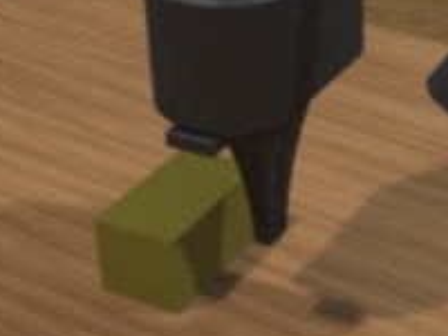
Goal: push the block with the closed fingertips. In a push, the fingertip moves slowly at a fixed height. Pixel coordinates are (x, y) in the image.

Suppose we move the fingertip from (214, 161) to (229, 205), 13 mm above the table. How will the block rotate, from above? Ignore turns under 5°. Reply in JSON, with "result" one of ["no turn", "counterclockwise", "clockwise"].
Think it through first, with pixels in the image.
In the image, it goes mostly down.
The center of mass is at (182, 225). Projected to the push's height, it's at (183, 232).
The push's line passes right of the center of mass.
Pushing down, right of the center of mass, turns it clockwise.
Answer: {"result": "clockwise"}
